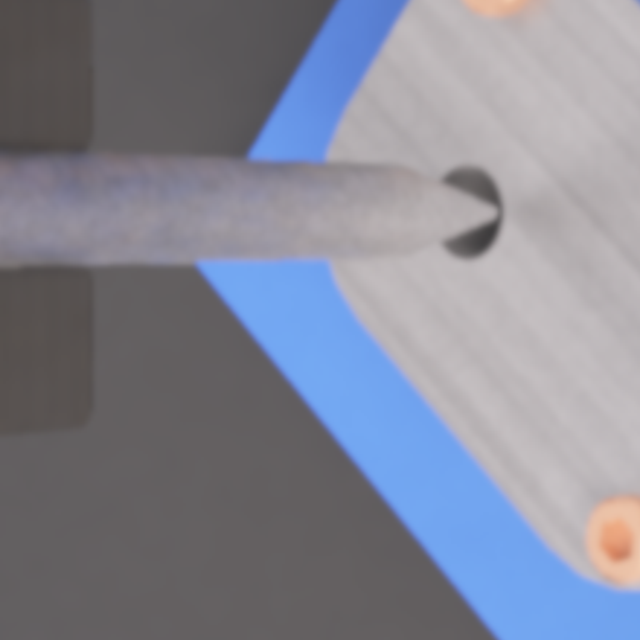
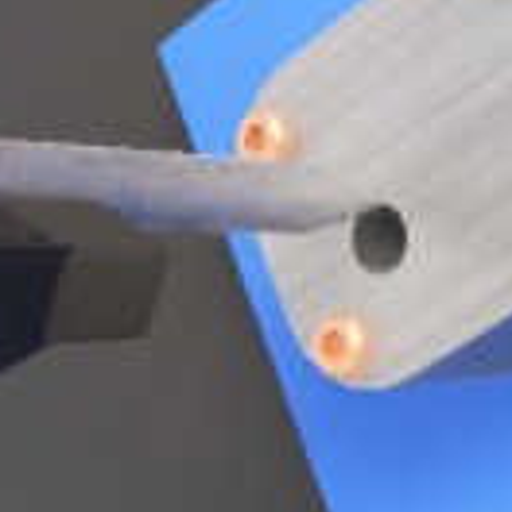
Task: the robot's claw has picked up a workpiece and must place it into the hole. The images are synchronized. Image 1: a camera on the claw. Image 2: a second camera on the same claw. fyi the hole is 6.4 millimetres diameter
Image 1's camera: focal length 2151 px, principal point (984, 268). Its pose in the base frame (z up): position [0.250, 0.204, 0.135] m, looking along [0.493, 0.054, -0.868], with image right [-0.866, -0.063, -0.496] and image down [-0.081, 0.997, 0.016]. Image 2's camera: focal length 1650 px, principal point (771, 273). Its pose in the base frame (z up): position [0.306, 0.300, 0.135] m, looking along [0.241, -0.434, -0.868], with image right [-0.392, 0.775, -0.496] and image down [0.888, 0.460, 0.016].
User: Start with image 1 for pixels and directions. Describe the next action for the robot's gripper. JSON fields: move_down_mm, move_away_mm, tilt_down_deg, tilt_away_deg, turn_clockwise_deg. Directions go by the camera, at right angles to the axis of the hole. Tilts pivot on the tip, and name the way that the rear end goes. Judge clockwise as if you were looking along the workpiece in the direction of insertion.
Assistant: {"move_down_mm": 0.0, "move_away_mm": 3.5, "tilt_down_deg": 0, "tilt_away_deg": 1, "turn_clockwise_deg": 0}
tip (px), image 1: (492, 212)
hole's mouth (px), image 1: (467, 212)
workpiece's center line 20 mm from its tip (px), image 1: (252, 210)
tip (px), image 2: (379, 201)
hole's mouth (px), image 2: (379, 238)
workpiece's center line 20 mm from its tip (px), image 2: (193, 192)
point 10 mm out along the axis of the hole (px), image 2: (293, 238)
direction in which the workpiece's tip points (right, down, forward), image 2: [0.49, 0.00, 0.87]
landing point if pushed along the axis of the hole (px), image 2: (391, 202)
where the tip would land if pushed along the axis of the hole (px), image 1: (506, 212)

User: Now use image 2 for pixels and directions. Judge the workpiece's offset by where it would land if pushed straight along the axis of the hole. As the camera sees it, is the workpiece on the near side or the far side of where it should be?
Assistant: the near side

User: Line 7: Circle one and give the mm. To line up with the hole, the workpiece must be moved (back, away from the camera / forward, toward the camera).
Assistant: Back, away from the camera, 1.3 mm
